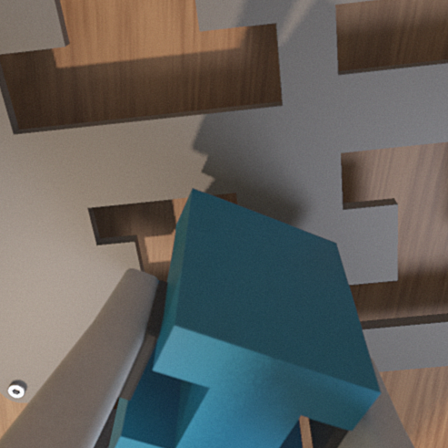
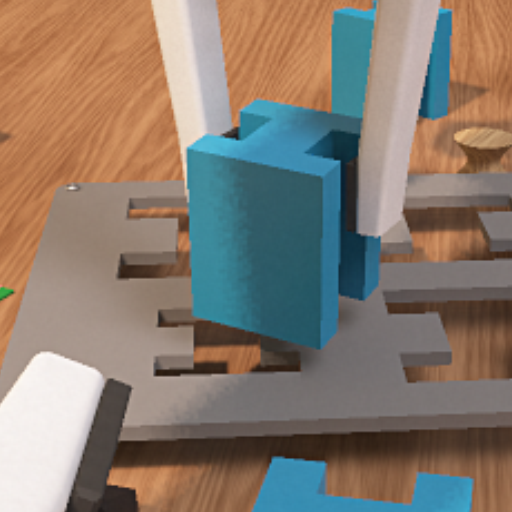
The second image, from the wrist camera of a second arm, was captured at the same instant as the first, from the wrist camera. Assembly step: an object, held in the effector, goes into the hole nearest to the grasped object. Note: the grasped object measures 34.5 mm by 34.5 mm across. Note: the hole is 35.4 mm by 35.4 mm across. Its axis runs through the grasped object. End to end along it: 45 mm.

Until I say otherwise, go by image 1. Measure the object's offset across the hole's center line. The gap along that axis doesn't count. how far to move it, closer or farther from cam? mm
farther, 4.6 mm

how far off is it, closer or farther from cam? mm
closer, 4.6 mm

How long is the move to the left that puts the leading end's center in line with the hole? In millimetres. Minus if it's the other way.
+14.9

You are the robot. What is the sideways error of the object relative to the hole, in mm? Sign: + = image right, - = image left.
+14.9 mm

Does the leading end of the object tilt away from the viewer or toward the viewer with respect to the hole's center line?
Toward

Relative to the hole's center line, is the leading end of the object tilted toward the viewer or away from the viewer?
Toward

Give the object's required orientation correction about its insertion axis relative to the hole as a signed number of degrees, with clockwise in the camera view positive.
-30°

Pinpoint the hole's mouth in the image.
[173, 265]

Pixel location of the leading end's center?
[234, 276]

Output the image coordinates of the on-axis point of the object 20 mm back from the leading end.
[235, 334]

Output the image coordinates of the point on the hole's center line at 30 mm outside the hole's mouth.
[158, 341]

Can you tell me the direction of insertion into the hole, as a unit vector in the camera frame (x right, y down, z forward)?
[-0.01, -0.43, 0.90]

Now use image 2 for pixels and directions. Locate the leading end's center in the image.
[287, 300]

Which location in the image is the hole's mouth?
[226, 338]

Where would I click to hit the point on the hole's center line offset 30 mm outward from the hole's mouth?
[223, 229]

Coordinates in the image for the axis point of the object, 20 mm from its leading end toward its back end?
[287, 228]

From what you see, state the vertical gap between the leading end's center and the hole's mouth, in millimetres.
9.8

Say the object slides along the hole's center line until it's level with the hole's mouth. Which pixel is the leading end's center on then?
[288, 334]

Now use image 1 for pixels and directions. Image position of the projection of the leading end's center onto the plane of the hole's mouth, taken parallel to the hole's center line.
[235, 255]
